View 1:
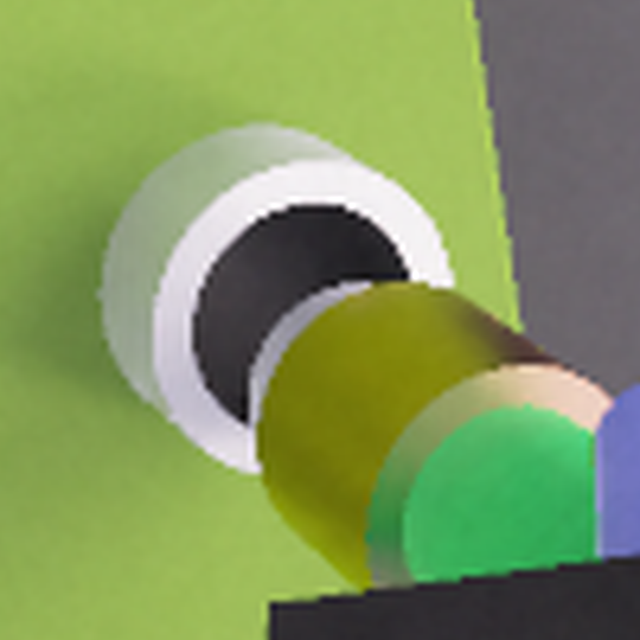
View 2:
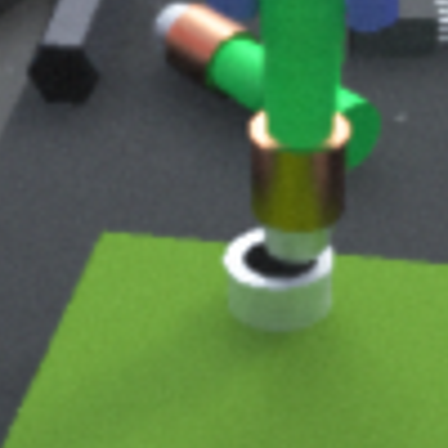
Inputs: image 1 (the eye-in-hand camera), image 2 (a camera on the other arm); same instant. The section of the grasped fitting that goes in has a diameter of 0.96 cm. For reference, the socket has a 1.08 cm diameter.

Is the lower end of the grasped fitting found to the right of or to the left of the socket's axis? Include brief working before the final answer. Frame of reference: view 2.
Tip at x=296, y=245, socket at x=279, y=258
Gap along the axis ≈ 2.1 mm
Pushed straight in, it lands at x=296, y=258
Its miss has a component of 17.3 px right
Scale that way ≈ 7.29 px/mm
Offset = 17.3 / 7.29 = 2.4 mm
=> Right
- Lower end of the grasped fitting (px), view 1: x=337, y=379
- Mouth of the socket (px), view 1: x=304, y=319
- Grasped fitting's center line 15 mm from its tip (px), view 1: x=473, y=488
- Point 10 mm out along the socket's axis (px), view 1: x=390, y=382
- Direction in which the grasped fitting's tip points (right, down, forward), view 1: [-0.41, -0.13, 0.90]
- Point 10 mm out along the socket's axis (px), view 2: x=279, y=196
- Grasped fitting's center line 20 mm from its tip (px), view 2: x=300, y=119
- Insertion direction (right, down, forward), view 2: [0.06, 0.80, 0.60]
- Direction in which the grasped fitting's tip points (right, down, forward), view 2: [0.04, 0.79, 0.61]
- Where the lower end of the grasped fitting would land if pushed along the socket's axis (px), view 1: x=320, y=365
